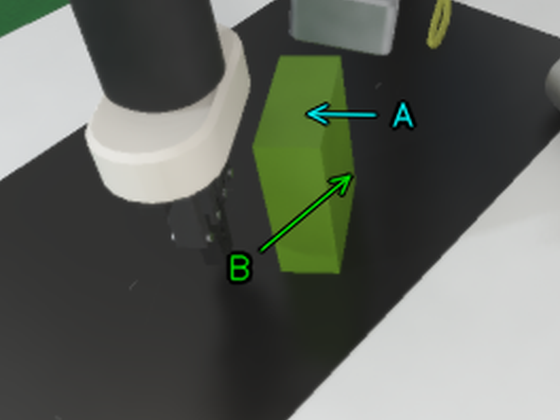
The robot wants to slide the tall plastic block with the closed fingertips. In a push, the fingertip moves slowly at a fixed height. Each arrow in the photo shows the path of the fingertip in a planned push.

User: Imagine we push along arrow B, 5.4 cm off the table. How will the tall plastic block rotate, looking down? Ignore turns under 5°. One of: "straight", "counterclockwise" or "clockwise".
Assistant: counterclockwise
